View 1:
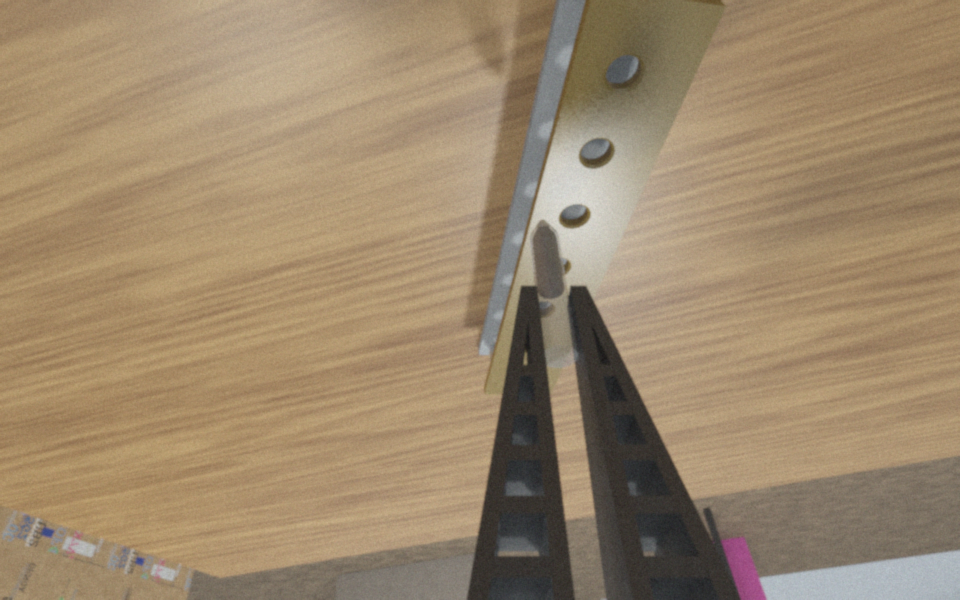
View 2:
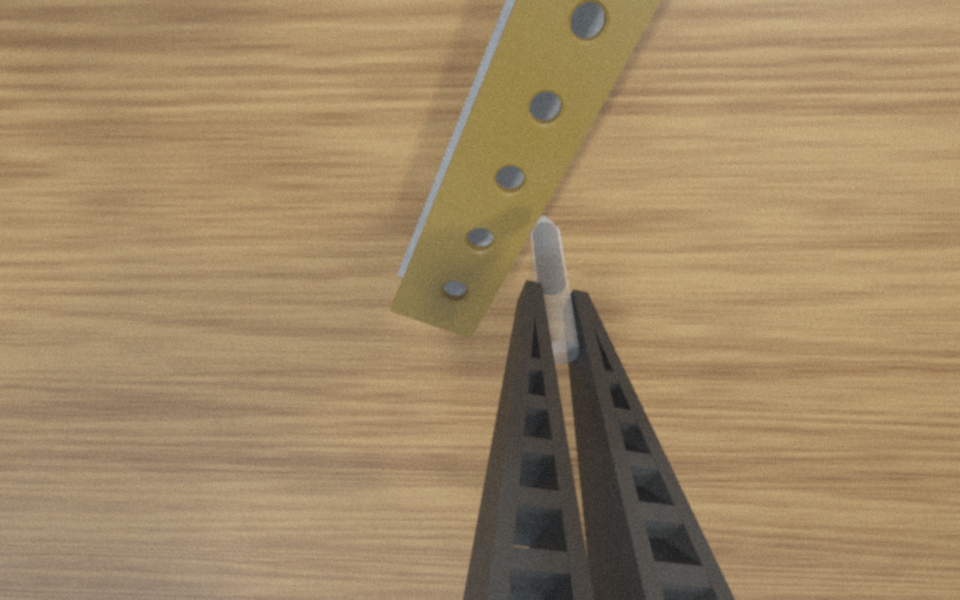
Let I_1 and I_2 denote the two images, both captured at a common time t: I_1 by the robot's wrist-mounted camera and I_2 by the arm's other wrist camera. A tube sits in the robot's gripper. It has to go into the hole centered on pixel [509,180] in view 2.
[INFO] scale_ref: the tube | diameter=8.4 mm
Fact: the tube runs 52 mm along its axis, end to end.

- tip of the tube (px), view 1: x=542, y=222
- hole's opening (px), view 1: x=574, y=216
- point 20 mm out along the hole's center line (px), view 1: x=586, y=260
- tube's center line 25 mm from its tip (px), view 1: x=549, y=277
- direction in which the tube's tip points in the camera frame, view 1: [0.00, -0.70, 0.72]
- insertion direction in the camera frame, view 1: [-0.07, -0.76, 0.65]
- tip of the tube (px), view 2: x=543, y=218
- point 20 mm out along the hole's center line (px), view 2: x=509, y=213
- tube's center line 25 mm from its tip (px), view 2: x=550, y=273
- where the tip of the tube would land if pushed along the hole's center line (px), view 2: x=542, y=205
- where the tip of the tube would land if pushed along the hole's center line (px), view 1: x=538, y=205
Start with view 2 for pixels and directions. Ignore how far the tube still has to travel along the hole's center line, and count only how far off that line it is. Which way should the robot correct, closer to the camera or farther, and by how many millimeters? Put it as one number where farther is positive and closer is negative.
-9.0 mm
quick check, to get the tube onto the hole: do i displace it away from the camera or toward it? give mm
toward the camera, 9.0 mm
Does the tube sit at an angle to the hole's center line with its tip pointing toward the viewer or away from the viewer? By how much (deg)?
6° toward
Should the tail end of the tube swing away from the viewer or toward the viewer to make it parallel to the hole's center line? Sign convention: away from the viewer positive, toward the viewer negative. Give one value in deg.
-6
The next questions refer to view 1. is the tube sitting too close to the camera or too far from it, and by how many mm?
too close to the camera, 8.4 mm
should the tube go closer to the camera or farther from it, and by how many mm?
farther from the camera, 8.4 mm
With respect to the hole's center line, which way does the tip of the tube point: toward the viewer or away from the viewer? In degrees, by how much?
6° away
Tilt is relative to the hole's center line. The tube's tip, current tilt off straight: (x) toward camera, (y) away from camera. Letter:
y
